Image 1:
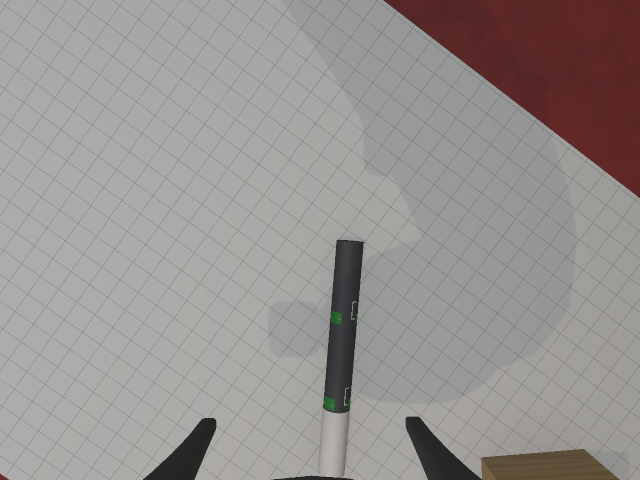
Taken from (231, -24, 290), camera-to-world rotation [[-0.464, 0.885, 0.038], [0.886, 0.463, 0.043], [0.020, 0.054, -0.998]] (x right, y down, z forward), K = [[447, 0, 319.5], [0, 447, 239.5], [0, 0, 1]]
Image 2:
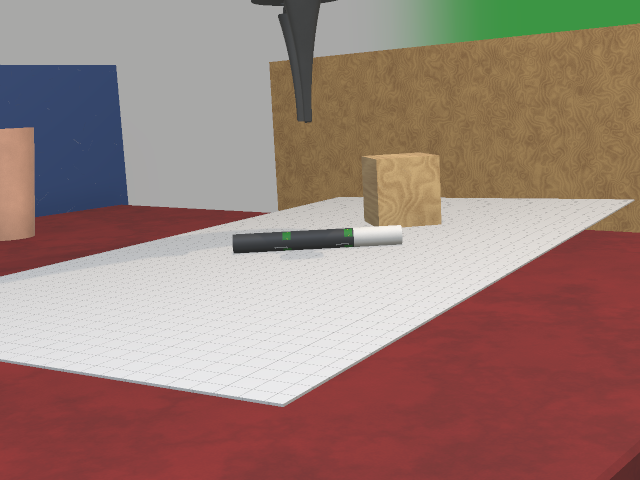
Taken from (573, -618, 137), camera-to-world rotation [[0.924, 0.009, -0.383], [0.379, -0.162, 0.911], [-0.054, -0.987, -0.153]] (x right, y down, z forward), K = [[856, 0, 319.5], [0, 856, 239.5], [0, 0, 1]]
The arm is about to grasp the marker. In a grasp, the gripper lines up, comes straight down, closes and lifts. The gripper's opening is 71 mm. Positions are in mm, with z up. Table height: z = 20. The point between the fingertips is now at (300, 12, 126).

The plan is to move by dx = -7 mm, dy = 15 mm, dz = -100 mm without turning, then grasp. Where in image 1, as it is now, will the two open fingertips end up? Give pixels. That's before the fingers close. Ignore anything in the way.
(280, 347) and (398, 346)

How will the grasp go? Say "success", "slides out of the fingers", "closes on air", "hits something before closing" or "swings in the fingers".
success

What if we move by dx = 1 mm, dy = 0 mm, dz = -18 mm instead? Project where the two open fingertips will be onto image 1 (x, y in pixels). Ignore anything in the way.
(223, 407) and (394, 405)

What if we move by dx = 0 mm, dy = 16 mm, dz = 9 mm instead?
(251, 455) and (449, 453)
